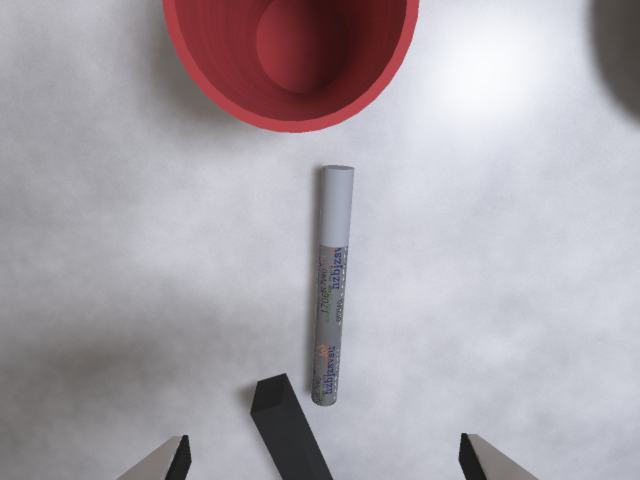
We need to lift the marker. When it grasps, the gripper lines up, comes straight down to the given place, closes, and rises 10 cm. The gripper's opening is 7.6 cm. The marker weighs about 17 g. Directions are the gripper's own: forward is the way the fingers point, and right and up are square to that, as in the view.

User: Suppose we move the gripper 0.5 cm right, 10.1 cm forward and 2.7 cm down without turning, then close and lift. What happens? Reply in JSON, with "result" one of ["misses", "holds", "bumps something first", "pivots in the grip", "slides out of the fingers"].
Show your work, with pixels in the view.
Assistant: Open fingertips: (262, 338) and (402, 337)
Their height above the table: 2.2 cm
Way in: clear.
Between the pads: nothing. They close 0.6 cm short of it.
Answer: {"result": "misses"}

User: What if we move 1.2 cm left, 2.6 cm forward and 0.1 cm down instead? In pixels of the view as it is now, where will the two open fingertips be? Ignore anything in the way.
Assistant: (178, 390) and (397, 388)

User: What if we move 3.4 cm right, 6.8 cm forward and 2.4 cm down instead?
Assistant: (315, 371) and (481, 370)

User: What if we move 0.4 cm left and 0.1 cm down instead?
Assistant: (177, 451) and (445, 449)

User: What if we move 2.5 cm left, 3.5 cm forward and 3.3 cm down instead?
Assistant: (162, 442) and (356, 441)

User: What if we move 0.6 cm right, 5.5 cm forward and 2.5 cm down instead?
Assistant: (249, 391) and (425, 390)

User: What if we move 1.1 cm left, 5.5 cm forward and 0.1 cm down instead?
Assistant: (205, 343) and (389, 341)

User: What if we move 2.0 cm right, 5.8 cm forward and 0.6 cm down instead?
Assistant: (282, 348) and (462, 347)
